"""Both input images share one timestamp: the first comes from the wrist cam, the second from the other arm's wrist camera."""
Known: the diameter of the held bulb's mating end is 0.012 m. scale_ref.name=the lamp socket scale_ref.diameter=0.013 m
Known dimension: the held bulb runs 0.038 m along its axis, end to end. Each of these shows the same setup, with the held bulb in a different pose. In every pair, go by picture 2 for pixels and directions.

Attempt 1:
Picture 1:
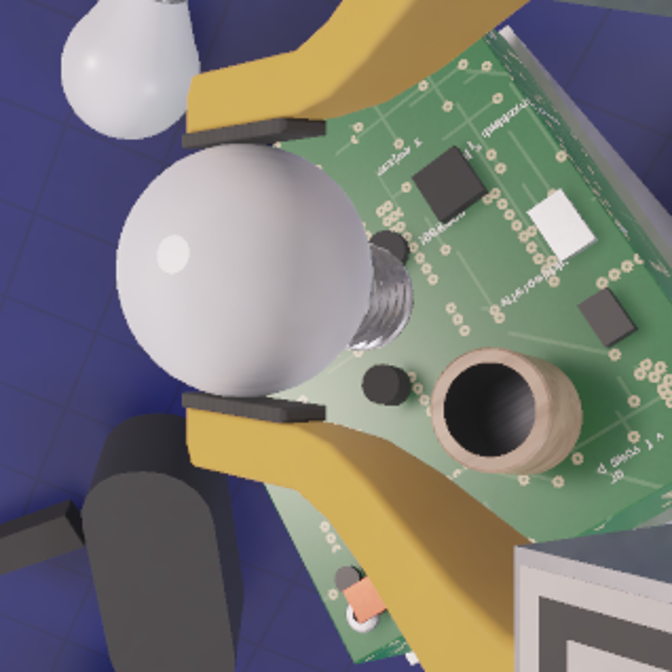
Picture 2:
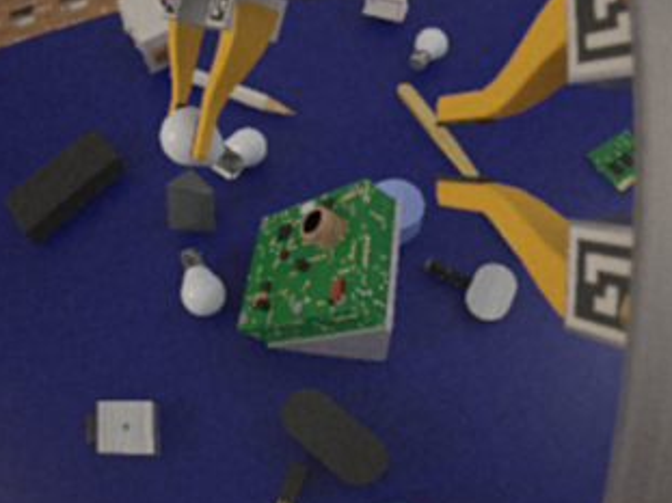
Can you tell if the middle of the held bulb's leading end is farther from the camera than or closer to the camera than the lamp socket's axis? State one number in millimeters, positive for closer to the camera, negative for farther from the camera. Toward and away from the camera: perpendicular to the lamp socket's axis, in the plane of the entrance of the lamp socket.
-9.7
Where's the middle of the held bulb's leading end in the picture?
(235, 167)

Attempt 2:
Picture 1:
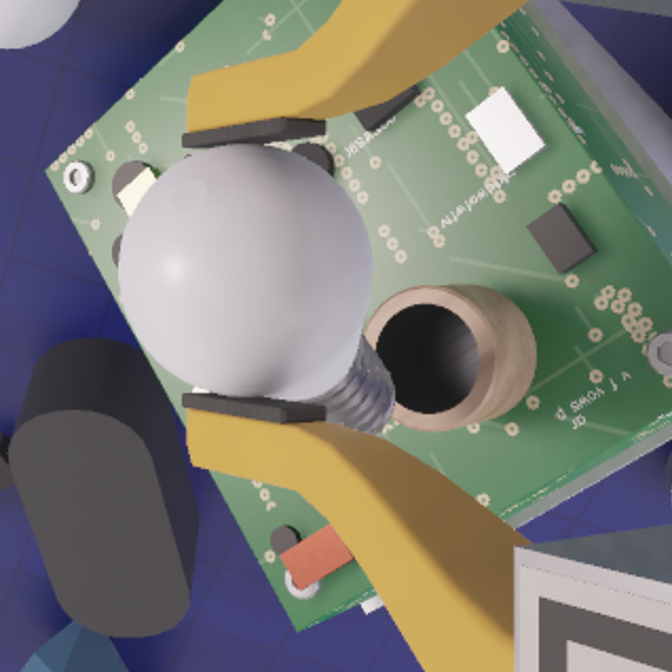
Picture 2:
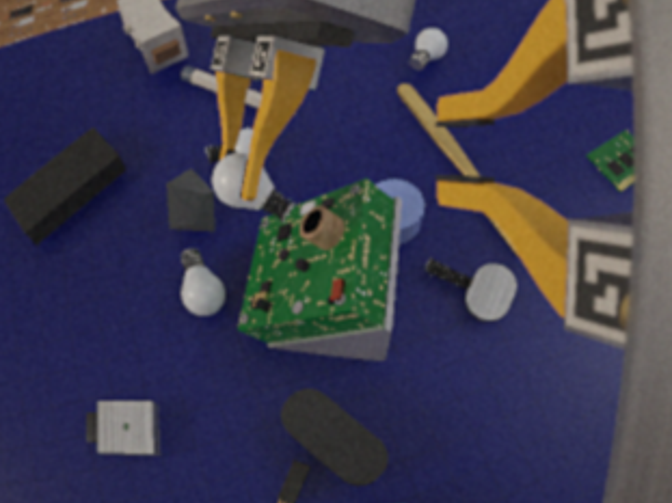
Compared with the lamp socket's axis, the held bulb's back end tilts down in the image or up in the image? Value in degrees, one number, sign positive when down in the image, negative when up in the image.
-1
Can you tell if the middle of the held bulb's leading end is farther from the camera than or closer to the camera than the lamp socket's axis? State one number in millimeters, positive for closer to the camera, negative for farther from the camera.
4.4
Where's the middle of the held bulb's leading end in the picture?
(288, 213)

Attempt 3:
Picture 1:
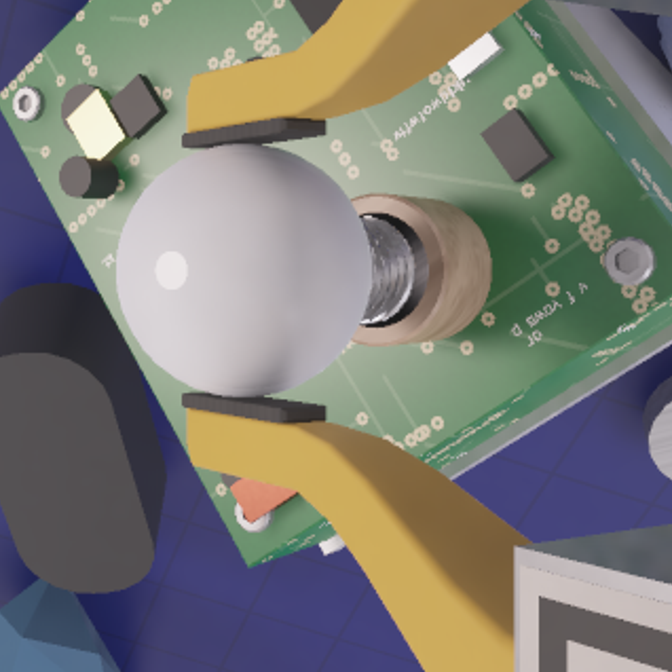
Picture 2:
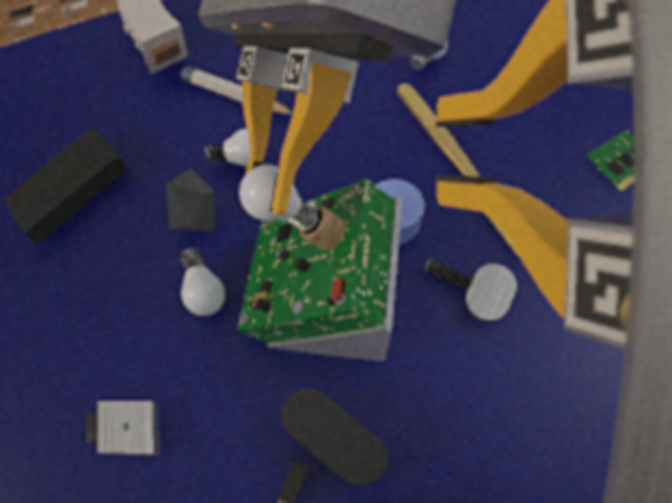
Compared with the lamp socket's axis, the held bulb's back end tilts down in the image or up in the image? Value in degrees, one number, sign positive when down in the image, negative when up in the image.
0
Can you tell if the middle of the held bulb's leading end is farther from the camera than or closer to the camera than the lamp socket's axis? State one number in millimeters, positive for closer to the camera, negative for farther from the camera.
0.1
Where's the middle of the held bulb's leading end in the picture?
(309, 219)

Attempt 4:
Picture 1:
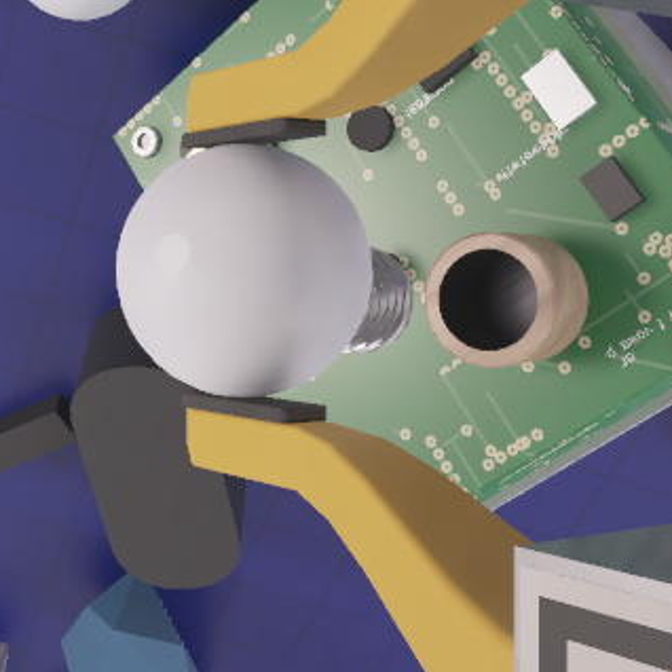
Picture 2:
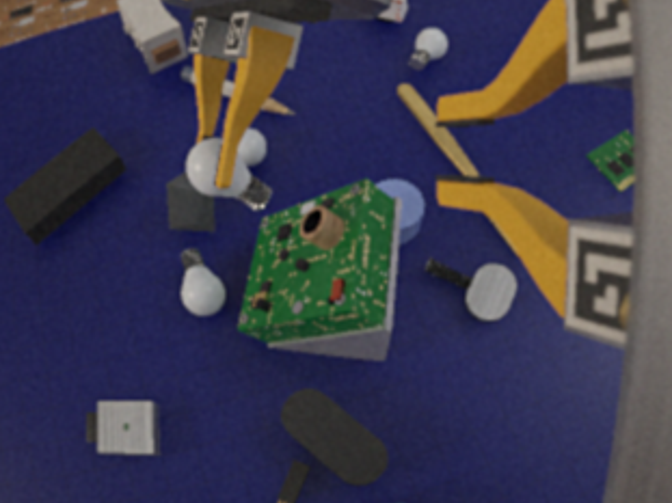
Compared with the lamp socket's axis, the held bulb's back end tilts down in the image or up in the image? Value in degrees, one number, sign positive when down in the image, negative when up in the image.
0
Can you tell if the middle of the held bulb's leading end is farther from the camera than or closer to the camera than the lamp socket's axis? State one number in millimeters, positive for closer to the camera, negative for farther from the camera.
-0.3
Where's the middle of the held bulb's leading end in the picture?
(263, 199)

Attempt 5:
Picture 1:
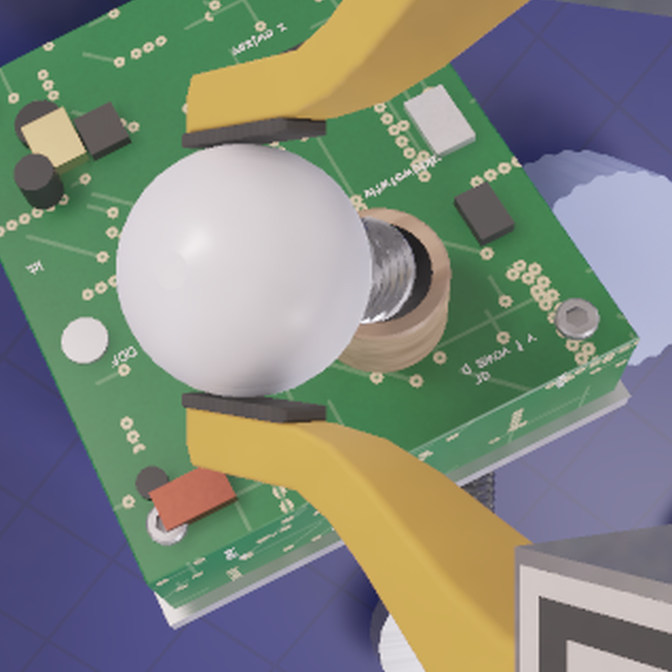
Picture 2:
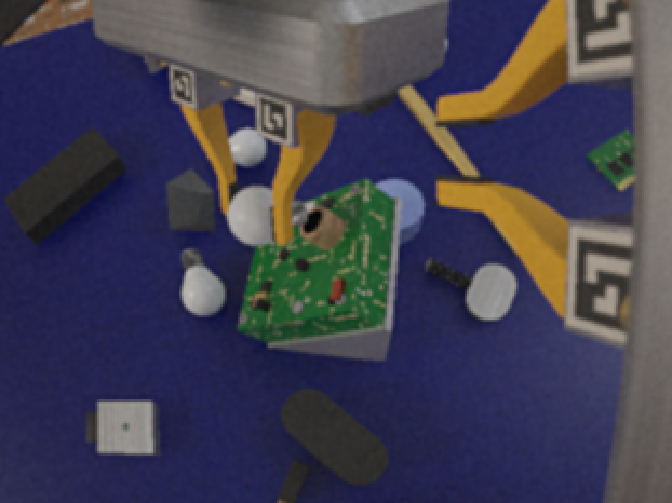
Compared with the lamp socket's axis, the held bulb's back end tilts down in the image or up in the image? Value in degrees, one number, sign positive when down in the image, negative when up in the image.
22
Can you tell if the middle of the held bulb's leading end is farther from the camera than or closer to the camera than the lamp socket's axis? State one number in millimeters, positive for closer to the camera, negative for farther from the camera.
4.8
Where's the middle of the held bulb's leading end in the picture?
(297, 213)

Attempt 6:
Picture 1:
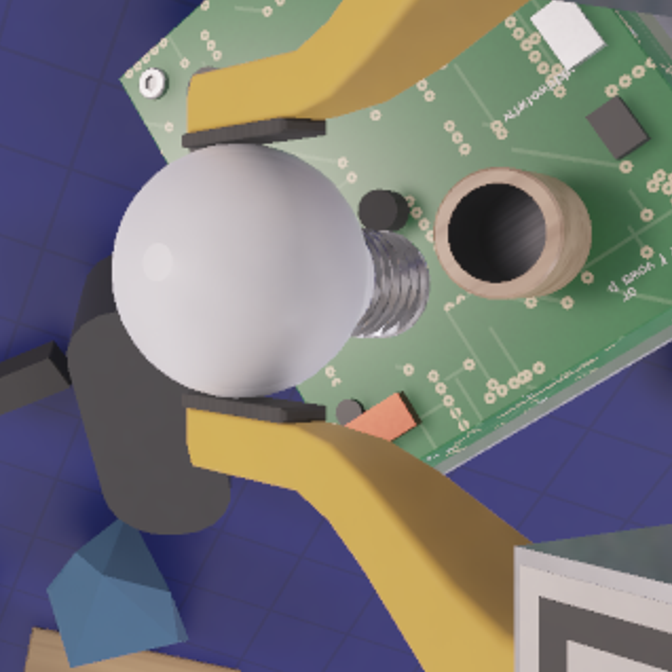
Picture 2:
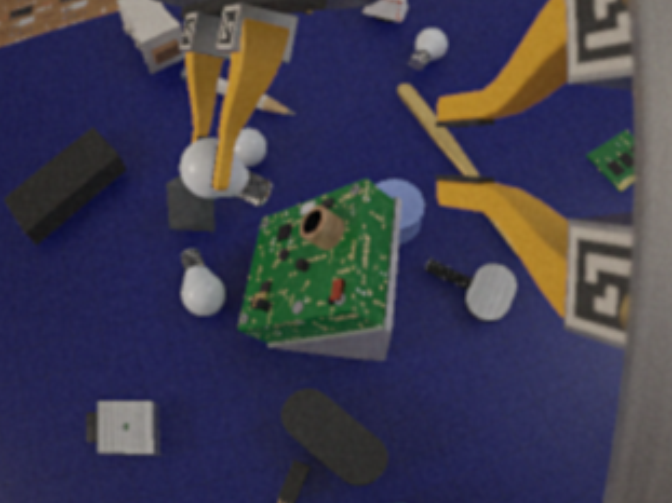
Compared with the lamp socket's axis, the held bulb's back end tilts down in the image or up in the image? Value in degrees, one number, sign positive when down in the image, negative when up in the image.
7
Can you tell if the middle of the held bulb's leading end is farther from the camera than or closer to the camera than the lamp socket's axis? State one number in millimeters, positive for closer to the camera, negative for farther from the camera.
6.5
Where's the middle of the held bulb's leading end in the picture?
(263, 193)
